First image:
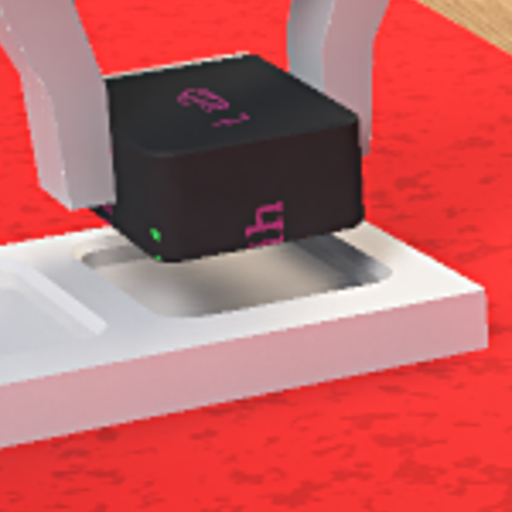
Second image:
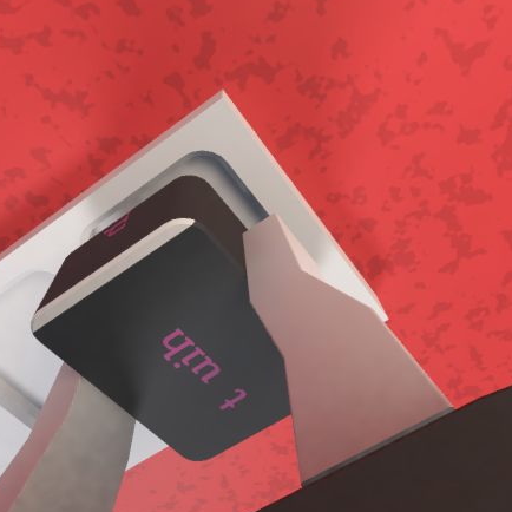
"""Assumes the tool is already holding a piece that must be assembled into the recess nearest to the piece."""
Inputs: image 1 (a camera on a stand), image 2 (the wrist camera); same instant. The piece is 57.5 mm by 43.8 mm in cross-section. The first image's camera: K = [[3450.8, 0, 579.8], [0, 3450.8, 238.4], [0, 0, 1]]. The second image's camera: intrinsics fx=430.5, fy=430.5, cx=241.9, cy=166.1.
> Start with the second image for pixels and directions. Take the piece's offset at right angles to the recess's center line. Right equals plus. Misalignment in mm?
-3 mm
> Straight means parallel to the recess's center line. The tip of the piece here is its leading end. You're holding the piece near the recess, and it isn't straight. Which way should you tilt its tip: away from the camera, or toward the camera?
away
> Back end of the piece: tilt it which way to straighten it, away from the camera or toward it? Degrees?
Toward the camera, 2.0°
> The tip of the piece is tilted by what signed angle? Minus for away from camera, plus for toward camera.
+2.0°
